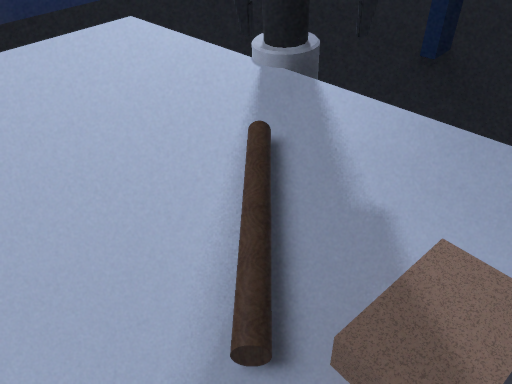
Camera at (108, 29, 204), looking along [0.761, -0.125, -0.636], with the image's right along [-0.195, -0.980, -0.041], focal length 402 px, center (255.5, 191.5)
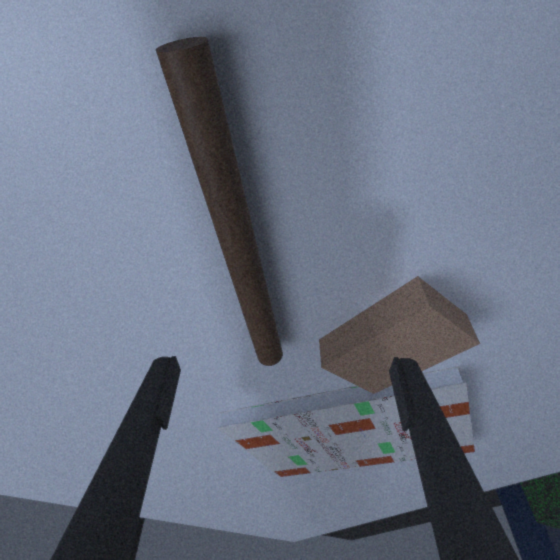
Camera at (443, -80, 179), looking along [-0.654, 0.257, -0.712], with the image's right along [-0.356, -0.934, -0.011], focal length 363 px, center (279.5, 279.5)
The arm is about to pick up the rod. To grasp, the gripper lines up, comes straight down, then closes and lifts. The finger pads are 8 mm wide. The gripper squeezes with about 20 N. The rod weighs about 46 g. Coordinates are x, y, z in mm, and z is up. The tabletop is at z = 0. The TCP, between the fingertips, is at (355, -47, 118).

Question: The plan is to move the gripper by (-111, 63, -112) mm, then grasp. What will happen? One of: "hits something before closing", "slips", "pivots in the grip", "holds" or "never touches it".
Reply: holds

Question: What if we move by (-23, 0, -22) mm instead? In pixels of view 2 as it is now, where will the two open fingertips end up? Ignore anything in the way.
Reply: (223, 345) and (388, 346)

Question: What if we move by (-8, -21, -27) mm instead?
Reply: (259, 298) and (440, 298)
